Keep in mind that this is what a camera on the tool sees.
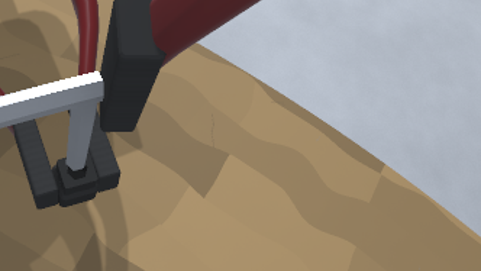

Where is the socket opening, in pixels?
(77, 169)

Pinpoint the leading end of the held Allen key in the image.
(76, 161)

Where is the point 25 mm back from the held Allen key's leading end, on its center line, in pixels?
(79, 138)

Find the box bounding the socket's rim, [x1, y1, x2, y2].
[67, 160, 87, 179]

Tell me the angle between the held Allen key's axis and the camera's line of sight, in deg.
15

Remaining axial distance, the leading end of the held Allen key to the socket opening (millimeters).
6 mm

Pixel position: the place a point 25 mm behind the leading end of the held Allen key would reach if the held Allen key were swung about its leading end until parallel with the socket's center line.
(81, 136)

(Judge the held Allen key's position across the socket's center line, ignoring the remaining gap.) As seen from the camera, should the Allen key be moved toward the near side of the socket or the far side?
near

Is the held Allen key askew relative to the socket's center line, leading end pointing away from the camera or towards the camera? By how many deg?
2 degrees away

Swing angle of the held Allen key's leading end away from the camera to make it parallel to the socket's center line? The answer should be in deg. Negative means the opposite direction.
-2
